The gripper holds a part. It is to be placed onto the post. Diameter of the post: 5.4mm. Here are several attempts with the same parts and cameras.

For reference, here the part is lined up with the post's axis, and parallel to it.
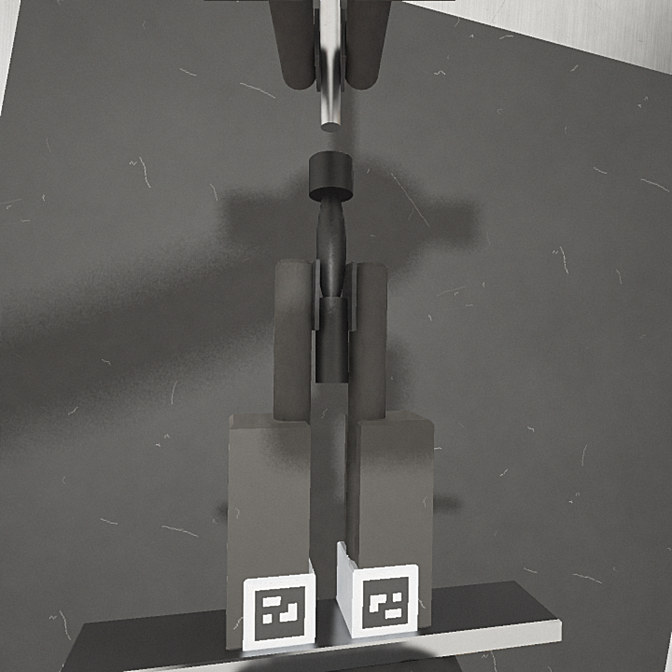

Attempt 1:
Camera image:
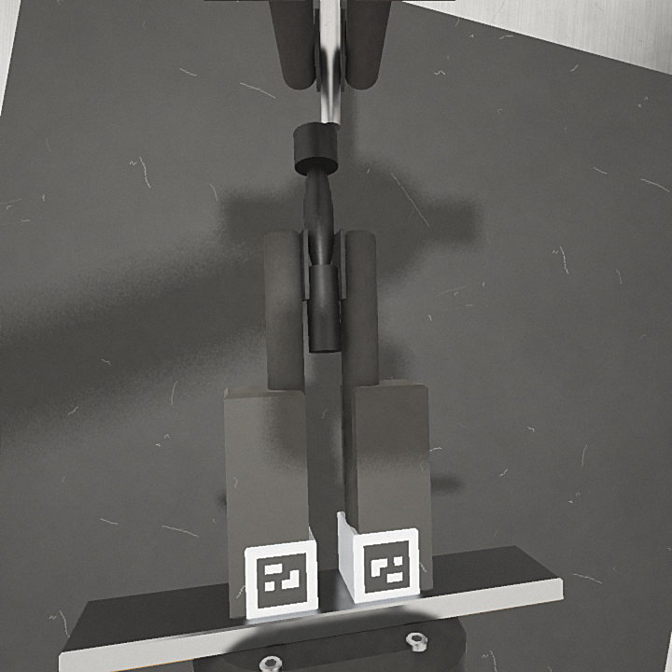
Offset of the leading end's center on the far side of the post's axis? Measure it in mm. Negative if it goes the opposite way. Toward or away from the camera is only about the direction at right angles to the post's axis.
0.9

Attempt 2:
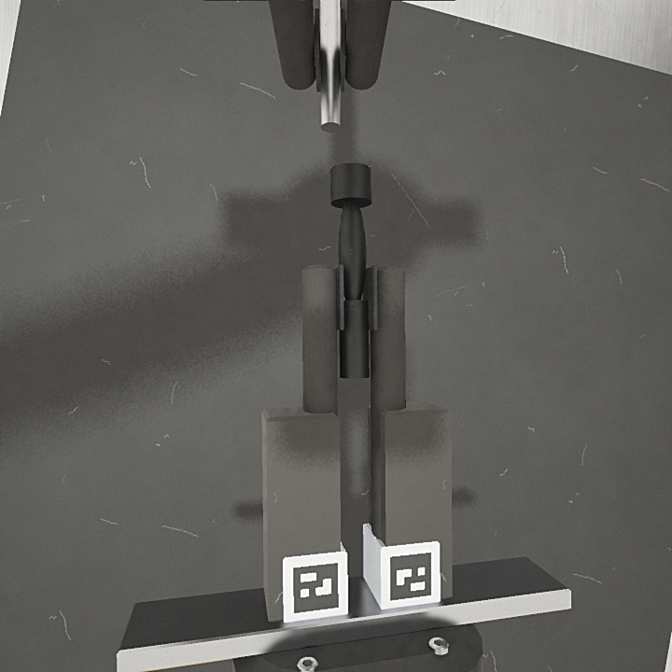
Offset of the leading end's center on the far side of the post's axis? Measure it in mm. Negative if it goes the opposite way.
9.0

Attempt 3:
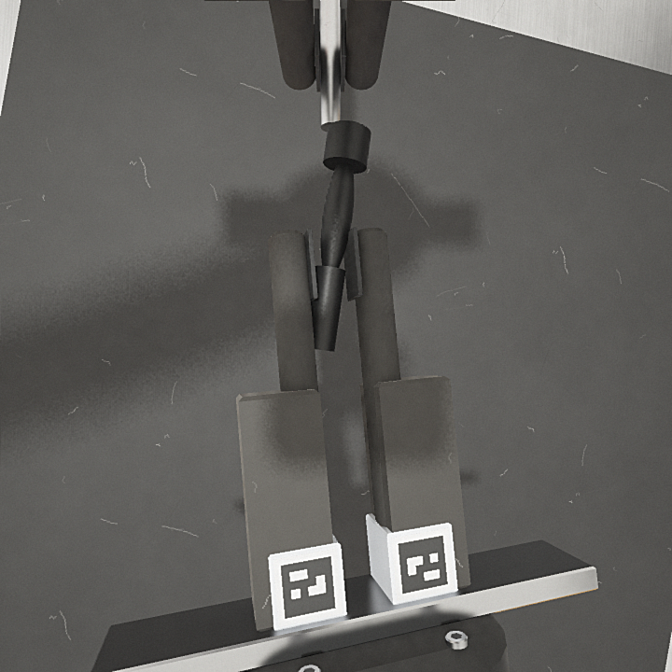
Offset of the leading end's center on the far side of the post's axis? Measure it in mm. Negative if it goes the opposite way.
-0.4
